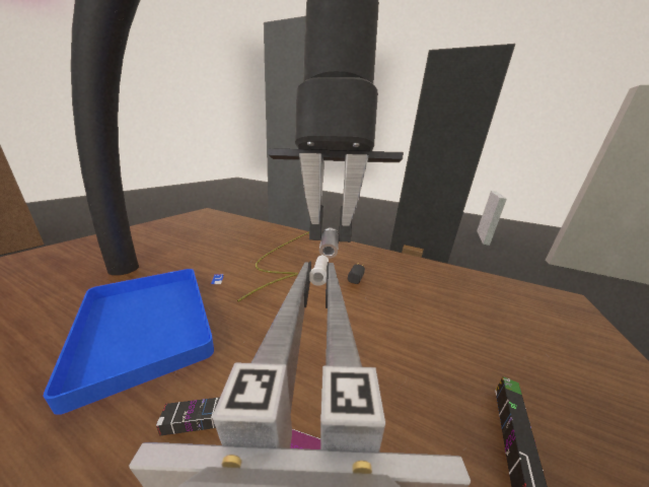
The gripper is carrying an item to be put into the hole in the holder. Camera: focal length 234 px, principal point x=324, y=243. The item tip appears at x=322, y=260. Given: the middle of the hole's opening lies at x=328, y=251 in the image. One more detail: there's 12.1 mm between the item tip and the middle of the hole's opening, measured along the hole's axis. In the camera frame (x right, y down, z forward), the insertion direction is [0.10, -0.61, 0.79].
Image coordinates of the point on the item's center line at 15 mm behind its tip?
x=320, y=268

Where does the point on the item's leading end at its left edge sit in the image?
x=316, y=259

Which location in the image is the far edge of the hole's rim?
x=327, y=255

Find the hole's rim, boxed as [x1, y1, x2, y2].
[322, 246, 334, 255]

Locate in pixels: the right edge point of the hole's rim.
x=334, y=251

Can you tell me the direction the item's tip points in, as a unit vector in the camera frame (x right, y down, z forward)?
[0.10, -0.30, 0.95]

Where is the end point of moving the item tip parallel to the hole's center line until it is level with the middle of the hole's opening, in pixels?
x=324, y=250

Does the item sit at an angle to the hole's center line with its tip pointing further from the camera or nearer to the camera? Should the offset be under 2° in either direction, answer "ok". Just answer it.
Further

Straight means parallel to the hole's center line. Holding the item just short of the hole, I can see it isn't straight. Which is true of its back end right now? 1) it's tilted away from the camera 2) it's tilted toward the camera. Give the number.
2
